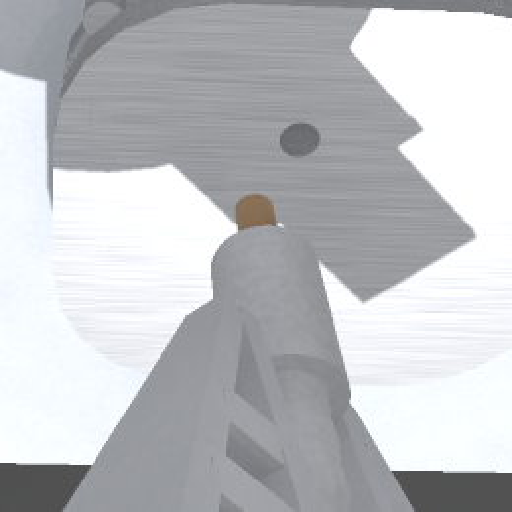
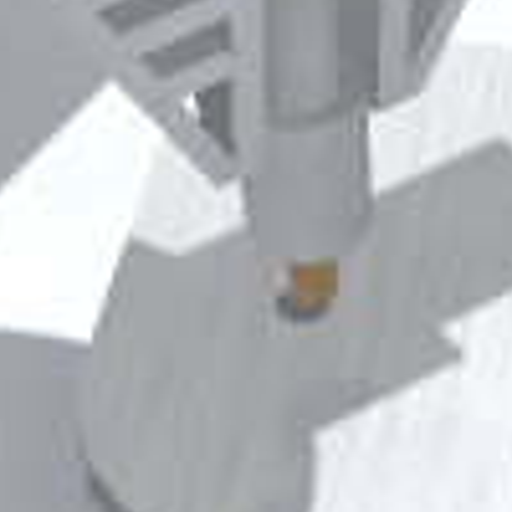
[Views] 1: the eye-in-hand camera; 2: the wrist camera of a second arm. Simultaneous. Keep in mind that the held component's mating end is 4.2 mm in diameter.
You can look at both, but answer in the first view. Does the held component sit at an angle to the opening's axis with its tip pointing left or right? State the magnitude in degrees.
0 deg
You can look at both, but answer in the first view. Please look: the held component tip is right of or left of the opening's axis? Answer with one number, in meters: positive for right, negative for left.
-0.007
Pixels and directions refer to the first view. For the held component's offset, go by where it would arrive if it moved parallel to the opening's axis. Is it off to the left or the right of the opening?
left
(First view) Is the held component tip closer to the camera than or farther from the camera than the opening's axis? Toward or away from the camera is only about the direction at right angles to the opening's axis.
farther
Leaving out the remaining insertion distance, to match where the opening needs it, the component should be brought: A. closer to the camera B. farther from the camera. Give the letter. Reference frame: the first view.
A
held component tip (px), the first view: (254, 208)
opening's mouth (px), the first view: (299, 139)
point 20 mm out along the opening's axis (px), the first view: (333, 266)
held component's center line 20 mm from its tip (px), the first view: (280, 363)
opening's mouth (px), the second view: (302, 303)
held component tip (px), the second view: (314, 288)
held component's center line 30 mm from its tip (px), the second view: (293, 23)
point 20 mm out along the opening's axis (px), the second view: (289, 140)
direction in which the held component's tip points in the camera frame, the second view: [0.02, 0.72, 0.69]
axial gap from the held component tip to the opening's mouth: 0.009 m
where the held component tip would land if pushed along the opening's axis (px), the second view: (320, 357)
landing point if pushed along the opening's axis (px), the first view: (245, 157)
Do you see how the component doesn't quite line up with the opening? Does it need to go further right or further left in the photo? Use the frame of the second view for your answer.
It needs to go further left.
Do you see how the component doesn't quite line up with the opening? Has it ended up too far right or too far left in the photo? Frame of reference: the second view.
It's ended up too far right.
